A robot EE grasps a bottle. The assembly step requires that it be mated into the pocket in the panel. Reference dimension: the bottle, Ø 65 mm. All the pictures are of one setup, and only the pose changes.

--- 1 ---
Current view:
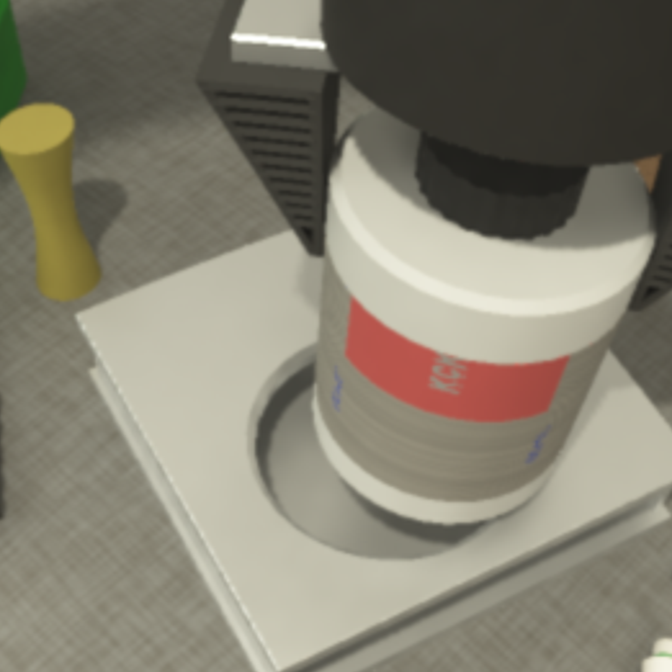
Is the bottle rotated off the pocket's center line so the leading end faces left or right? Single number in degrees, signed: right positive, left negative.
-1
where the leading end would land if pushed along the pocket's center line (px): (434, 433)

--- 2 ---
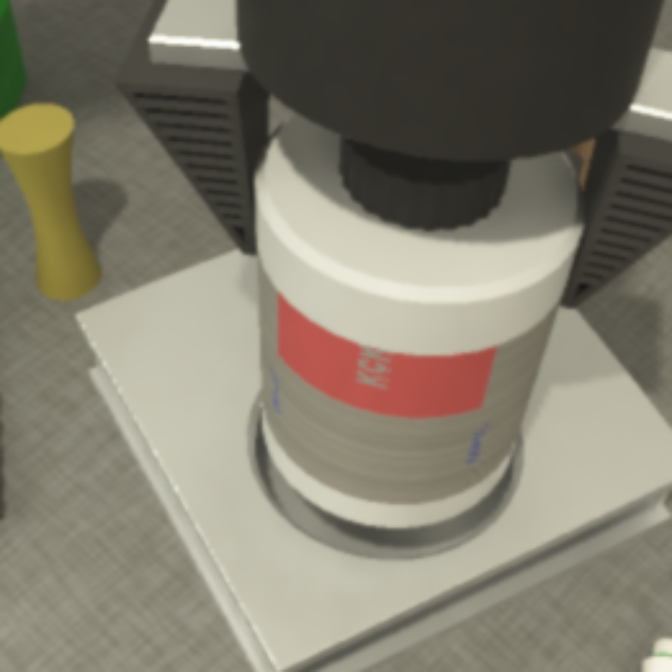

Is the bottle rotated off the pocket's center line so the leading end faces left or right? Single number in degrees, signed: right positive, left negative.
0
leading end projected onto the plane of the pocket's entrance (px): (386, 437)

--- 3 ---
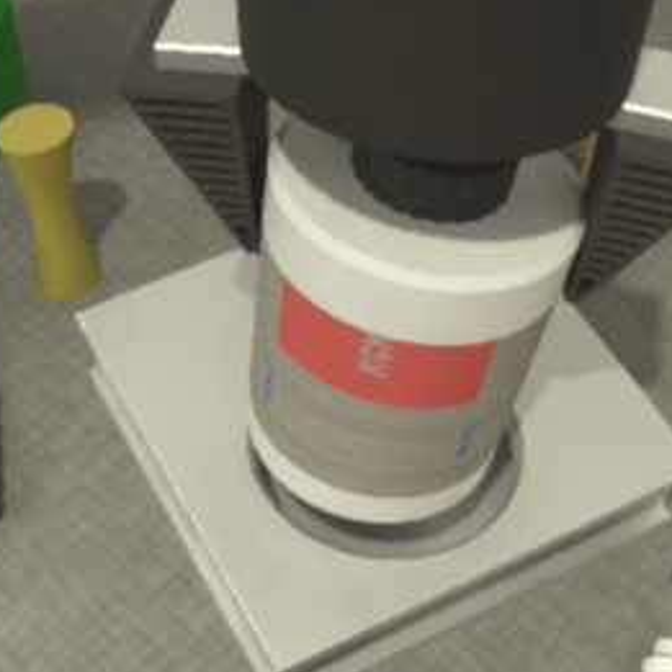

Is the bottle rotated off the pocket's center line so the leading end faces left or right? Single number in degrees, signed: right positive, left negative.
-4
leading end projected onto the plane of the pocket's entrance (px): (370, 429)

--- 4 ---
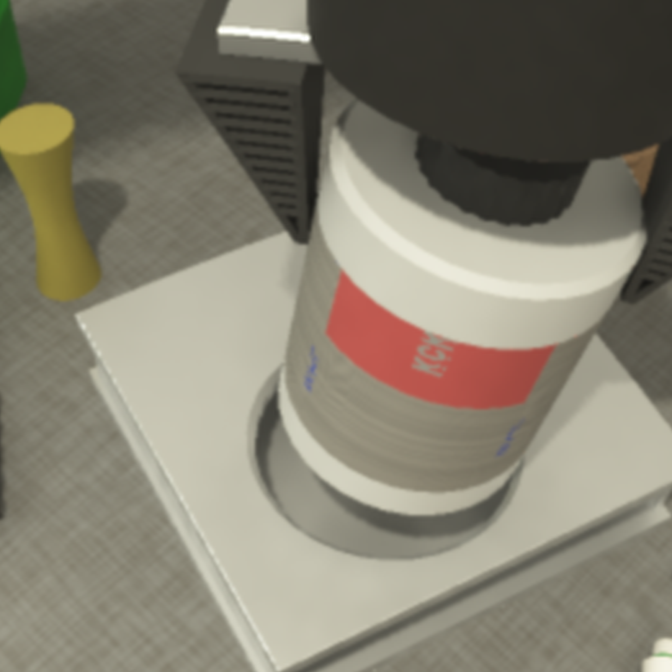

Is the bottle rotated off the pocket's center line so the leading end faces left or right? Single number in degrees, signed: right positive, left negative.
-7
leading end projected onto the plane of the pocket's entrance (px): (400, 428)

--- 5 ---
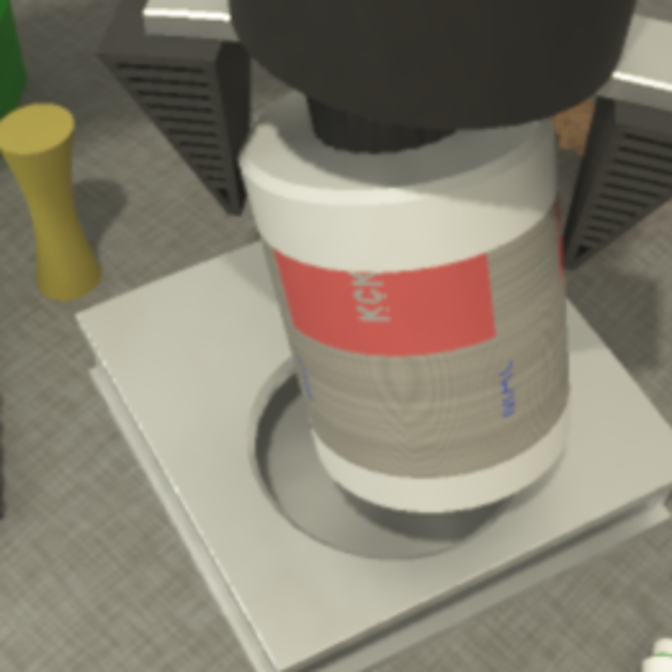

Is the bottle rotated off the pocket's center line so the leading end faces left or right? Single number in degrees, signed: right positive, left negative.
15
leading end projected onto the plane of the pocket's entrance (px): (437, 450)

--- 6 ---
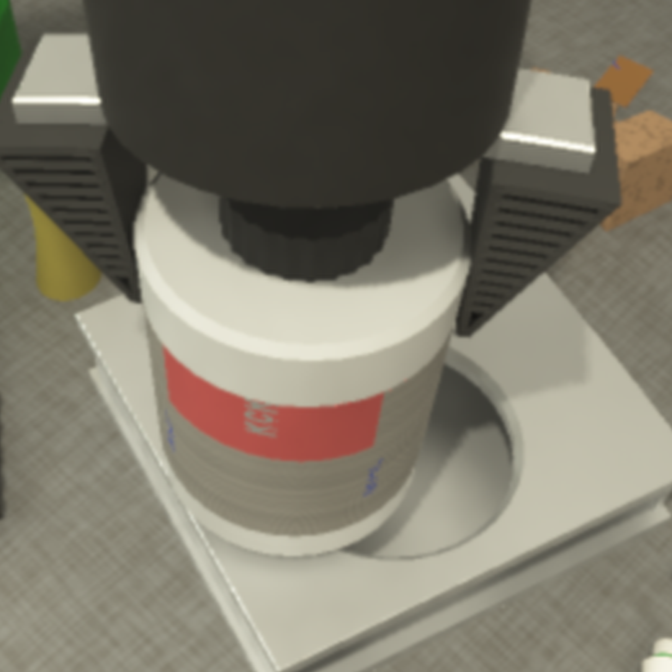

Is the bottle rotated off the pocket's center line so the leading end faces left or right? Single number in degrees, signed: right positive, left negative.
-2
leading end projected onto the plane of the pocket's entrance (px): (289, 452)
